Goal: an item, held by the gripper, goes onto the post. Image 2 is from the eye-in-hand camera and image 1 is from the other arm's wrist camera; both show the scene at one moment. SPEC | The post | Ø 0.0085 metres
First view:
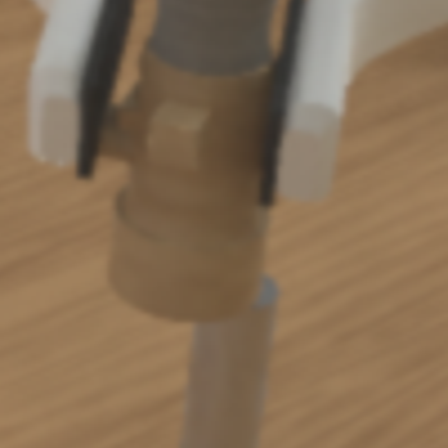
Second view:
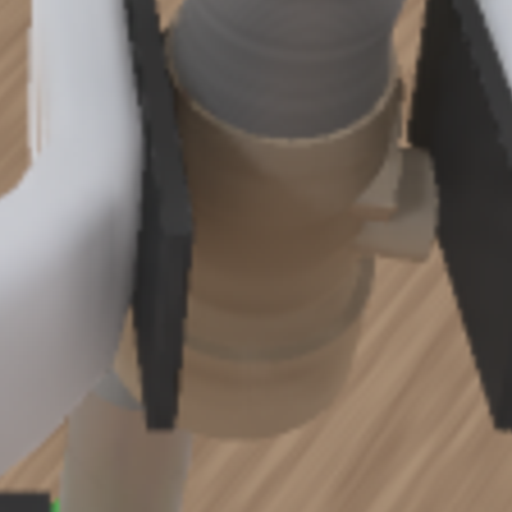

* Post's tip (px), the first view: [238, 286]
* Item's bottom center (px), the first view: [183, 283]
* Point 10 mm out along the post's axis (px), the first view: [249, 203]
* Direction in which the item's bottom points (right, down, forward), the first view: [-0.04, 0.90, 0.43]
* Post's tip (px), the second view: [141, 355]
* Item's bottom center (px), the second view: [228, 336]
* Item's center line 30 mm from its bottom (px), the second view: [287, 21]
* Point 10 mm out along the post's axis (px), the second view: [155, 262]
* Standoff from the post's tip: 0.2 mm
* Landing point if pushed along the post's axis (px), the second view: [228, 337]
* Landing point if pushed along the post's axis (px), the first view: [183, 284]

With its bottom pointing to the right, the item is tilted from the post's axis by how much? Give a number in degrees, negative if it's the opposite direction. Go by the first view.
0

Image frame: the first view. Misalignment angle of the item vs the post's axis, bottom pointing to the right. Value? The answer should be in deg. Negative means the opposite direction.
0

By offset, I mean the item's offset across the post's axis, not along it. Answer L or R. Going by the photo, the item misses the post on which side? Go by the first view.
L

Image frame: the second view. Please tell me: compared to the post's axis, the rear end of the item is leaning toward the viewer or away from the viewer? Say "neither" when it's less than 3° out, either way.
neither
